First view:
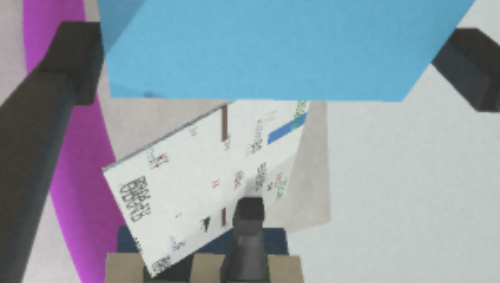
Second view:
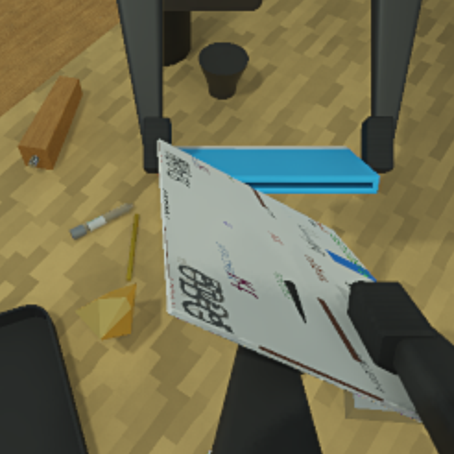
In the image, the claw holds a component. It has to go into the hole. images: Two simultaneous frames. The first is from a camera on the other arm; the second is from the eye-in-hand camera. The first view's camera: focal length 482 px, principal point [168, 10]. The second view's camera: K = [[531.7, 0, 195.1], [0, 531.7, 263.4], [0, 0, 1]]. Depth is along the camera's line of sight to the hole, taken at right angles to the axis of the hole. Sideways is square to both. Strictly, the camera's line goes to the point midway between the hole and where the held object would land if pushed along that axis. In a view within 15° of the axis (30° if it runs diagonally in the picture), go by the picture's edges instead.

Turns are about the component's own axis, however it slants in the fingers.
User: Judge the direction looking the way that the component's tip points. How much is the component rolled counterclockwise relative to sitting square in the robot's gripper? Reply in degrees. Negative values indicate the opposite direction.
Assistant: -28.9
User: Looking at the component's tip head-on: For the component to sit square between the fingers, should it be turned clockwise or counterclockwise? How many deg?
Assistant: Clockwise, 28.9 deg
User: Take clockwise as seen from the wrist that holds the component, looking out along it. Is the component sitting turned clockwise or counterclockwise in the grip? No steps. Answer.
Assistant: Clockwise
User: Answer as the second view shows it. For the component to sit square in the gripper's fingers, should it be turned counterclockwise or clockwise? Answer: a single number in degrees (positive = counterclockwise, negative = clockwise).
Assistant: +28.9
